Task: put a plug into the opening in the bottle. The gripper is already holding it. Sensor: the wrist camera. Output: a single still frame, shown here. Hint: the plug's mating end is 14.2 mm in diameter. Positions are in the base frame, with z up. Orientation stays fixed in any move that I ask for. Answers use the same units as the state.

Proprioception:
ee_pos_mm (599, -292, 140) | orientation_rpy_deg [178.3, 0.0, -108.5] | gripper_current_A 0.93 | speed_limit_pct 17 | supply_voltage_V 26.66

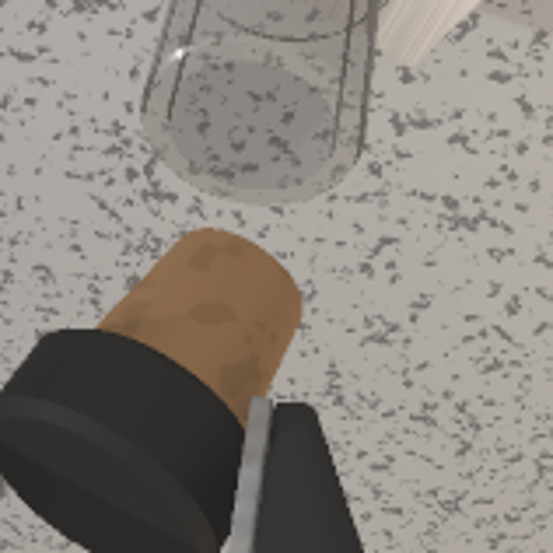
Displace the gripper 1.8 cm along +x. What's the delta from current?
(18, 0, 0)
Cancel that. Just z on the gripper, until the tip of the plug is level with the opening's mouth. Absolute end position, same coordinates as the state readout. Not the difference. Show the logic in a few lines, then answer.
Now at (599, -292, 140)
Move by (0, 0, -12)
x: 599 + 0 = 599
y: -292 + 0 = -292
z: 140 - 12 = 128
Final answer: (599, -292, 128)
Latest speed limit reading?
17%
